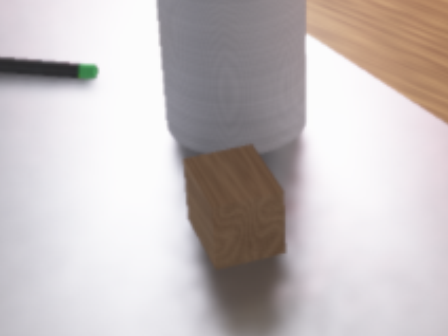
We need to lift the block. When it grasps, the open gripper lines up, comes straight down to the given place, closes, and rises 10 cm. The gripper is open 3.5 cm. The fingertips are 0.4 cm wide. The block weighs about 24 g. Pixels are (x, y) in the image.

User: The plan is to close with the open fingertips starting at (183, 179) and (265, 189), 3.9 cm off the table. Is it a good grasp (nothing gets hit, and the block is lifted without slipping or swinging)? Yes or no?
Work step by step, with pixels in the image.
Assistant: Way in: clear.
Between the pads: nothing. They close 0.7 cm short of it.
Answer: No
